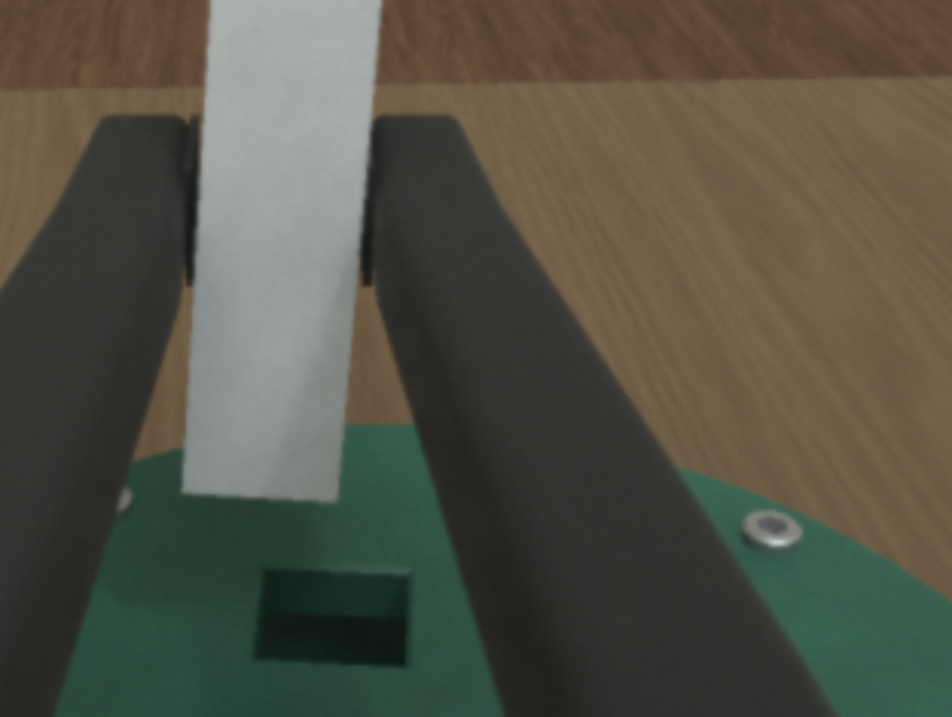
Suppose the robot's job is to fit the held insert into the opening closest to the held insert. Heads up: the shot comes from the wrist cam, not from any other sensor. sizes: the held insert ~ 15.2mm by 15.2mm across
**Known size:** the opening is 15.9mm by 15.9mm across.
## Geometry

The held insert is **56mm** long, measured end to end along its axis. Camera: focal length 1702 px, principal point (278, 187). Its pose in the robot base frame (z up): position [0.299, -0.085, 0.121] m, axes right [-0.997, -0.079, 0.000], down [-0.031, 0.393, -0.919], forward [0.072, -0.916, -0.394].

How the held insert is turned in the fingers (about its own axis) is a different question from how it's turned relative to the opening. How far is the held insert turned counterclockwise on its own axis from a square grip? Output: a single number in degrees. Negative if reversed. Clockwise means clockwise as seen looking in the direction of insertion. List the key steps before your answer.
Across its leading end, its midline runs from (185, 458) to (334, 467)
Square in the fingers, that would run from (185, 458) to (334, 467)
So it's rolled about 0°
So: 0

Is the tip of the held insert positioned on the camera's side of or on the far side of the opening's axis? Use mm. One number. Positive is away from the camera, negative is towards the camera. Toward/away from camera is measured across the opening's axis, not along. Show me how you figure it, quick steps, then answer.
Leading end at (260, 462), opening at (332, 611)
Gap along the axis ≈ 18.7 mm
Pushed straight in, it lands at (260, 613)
Its miss has a component of 2.0 px towards the camera
Scale that way ≈ 5.87 px/mm
Offset = 2.0 / 5.87 = 0.3 mm
So: -0.3

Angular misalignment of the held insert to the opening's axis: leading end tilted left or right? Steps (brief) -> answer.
Leading end at (260, 462)
30 mm back along its center line: (280, 181)
If it were straight, that would be at (258, 192)
The difference has a component of 21.3 px right
At about 10.43 px/mm, that's 21.3 / 10.43 = 2.0 mm
Its tail end leans asin(2.0 / 30) = 4° that way, so its leading end points left
So: left

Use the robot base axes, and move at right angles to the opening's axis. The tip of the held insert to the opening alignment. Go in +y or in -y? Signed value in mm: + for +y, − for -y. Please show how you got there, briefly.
Move right ≈ 7.6 mm, along [-1.00, -0.07, 0.00]
Move away from the camera ≈ 0.3 mm, along [0.07, -1.00, 0.00]
y: 7.6 × -0.07 + 0.3 × -1.0 = -0.8 mm
So: -0.8

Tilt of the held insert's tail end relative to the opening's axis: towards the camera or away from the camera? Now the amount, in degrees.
away, 6°

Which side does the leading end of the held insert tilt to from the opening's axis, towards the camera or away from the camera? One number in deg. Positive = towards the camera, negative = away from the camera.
6

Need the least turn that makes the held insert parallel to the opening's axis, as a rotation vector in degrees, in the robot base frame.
[-7, 3, 0]

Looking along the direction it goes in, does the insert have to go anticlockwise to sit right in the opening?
No

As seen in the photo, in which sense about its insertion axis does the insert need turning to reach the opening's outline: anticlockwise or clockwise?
clockwise

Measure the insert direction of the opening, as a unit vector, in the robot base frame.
[0.00, 0.00, -1.00]

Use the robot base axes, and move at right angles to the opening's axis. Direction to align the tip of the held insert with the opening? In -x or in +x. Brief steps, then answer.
Move right ≈ 7.6 mm, along [-1.00, -0.07, 0.00]
Move away from the camera ≈ 0.3 mm, along [0.07, -1.00, 0.00]
x: 7.6 × -1.0 + 0.3 × 0.07 = -7.6 mm
So: -x

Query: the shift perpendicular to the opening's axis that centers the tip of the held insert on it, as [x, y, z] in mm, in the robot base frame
[-7.5, -0.8, 0.0]
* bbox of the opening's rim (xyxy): [250, 563, 407, 664]
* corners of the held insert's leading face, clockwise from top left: (189, 426), (331, 435), (337, 502), (182, 492)
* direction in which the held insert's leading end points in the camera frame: [-0.07, 0.95, 0.29]
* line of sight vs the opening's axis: 53°
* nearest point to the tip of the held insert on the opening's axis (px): (334, 461)
